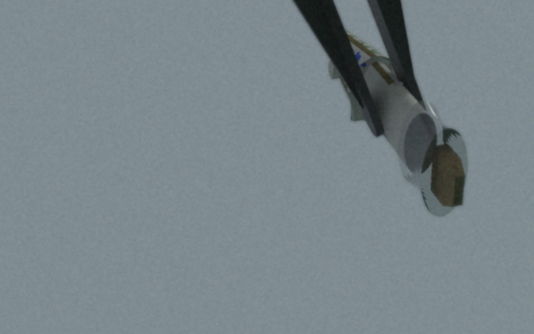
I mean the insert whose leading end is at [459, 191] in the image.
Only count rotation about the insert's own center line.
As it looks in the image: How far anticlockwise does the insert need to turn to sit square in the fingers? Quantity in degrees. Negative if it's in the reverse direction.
19

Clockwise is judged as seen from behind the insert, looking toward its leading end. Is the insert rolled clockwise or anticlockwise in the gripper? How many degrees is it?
anticlockwise, 19°

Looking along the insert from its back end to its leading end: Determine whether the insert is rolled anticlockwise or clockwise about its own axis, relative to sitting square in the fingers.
anticlockwise
